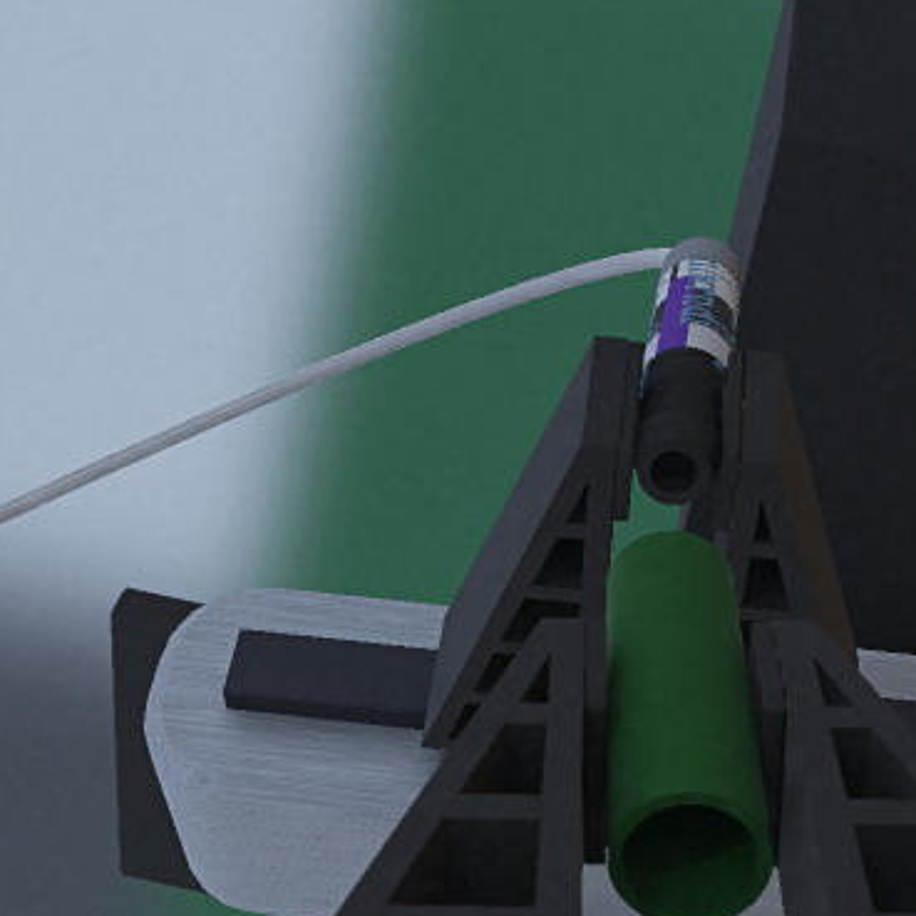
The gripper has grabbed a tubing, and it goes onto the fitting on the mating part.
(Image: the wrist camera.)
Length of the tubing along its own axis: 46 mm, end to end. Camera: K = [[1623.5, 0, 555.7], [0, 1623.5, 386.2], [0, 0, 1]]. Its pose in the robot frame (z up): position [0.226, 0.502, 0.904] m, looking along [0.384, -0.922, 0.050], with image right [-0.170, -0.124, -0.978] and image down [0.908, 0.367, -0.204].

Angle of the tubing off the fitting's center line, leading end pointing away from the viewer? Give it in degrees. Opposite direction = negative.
0

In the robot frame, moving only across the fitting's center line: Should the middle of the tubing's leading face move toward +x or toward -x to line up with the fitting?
-x

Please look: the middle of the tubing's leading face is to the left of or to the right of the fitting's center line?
Right

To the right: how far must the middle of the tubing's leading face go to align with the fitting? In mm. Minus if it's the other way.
-1.3

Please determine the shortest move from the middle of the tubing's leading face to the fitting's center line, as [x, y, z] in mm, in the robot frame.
[-4.9, 0.0, 1.7]

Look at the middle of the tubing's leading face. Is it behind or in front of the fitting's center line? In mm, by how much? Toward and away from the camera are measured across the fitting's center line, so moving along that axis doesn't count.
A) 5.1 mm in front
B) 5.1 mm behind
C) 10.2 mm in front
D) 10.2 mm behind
B

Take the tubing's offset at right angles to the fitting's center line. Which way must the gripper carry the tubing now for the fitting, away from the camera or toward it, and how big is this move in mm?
Toward the camera, 5.1 mm.

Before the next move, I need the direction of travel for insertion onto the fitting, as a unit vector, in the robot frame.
[0.00, -1.00, 0.00]

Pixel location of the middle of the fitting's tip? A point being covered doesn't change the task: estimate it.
x=673, y=472

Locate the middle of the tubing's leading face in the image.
x=670, y=585

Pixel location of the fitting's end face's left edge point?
x=637, y=467

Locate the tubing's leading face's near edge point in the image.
x=677, y=529

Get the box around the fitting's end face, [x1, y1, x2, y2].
[637, 438, 710, 505]

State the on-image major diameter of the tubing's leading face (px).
127

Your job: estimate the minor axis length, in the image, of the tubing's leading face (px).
110

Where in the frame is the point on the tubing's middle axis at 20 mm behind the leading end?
x=677, y=686

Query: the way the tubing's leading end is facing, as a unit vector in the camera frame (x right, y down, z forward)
[0.03, -0.38, 0.92]

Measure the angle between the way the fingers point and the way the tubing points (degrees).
0

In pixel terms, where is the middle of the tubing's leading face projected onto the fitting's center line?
x=663, y=543

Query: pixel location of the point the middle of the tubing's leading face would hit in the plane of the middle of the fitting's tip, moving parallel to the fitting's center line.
x=679, y=511
